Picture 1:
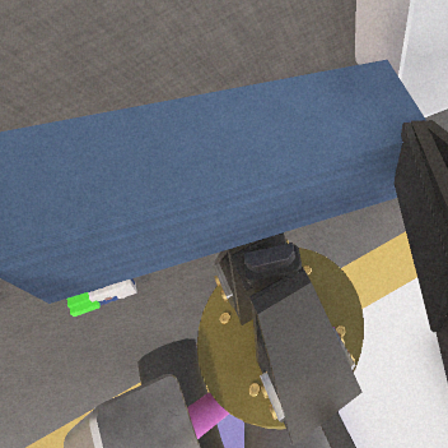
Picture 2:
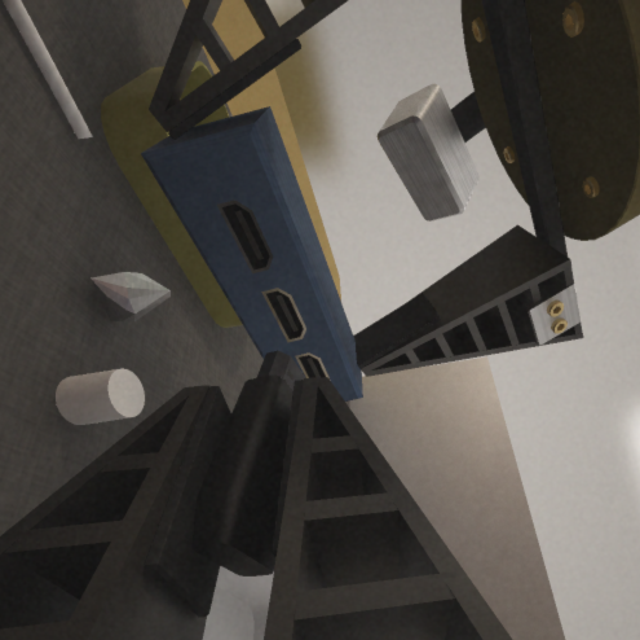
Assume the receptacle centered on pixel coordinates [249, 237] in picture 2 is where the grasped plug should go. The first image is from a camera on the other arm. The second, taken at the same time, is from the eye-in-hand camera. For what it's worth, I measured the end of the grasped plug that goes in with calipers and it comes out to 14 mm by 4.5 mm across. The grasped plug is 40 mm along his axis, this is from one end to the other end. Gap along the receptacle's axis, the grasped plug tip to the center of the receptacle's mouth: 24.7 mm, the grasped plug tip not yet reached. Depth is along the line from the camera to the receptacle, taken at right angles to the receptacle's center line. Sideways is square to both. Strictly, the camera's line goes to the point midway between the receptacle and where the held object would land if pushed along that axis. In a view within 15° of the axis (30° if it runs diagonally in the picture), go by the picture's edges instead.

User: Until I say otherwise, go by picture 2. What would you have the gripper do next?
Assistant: Swing the grasped plug's back end 5° right and 7° to the near side, pivoting on its tip. Turn it 6° clockwise, as seen from its back end. Move the grasped plug 15.8 mm left and 15.1 mm to the near side. Then guide it straight in.

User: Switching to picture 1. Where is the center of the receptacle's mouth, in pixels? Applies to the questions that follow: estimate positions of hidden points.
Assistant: (159, 227)

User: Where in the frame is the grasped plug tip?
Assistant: (269, 255)

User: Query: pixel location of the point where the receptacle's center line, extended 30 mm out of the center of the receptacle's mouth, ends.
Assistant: (192, 274)

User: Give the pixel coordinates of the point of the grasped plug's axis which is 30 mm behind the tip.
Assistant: (277, 275)

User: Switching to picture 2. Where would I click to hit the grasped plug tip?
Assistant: (293, 373)

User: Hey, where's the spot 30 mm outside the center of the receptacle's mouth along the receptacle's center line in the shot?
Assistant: (219, 306)

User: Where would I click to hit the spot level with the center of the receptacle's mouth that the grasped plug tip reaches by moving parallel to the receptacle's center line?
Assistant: (301, 313)

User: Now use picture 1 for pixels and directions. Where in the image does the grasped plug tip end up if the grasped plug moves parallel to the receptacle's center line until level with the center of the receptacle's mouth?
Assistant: (260, 213)

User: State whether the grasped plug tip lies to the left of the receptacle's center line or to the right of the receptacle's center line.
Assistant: right
